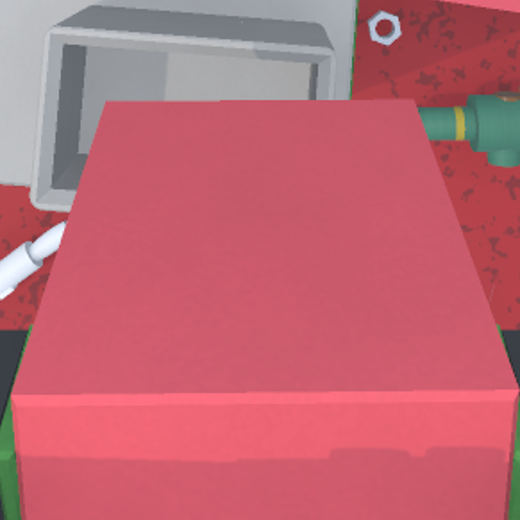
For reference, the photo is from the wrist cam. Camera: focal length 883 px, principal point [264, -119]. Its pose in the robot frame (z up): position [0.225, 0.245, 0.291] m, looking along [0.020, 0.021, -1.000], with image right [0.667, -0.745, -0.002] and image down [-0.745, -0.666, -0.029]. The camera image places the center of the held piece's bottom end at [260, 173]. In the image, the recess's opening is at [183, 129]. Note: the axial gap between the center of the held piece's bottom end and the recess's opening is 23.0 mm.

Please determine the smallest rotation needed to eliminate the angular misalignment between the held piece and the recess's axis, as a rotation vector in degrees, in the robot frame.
[-12, 11, 0]
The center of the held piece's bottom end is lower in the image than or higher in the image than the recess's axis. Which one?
Lower
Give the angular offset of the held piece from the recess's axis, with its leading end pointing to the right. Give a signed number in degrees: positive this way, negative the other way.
-1
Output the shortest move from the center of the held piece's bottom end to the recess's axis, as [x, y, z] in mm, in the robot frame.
[-8.4, 10.4, 0.0]
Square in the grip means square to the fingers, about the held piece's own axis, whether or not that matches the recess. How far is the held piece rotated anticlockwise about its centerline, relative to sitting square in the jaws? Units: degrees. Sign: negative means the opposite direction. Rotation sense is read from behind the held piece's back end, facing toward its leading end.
0
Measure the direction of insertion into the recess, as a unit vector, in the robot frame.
[0.00, 0.00, -1.00]
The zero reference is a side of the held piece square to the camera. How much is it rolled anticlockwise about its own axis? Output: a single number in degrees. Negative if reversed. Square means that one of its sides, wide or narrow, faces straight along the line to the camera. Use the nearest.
-1
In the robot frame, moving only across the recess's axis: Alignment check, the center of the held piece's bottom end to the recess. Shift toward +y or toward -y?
+y
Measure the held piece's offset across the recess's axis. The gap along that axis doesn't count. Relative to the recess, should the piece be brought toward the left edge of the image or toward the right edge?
It should be brought toward the left edge.
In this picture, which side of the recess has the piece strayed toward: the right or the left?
It has strayed toward the right.
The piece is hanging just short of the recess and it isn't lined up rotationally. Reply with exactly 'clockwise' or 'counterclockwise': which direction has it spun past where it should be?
counterclockwise
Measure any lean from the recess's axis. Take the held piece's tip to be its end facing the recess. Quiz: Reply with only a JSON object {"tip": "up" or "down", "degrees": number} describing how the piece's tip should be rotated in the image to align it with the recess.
{"tip": "down", "degrees": 16}
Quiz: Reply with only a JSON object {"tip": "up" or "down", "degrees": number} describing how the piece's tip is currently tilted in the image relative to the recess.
{"tip": "up", "degrees": 16}
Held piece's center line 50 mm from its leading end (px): [265, 481]
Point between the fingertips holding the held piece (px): [264, 367]
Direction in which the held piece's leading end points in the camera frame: [-0.02, -0.25, 0.97]
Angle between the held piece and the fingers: 8 deg
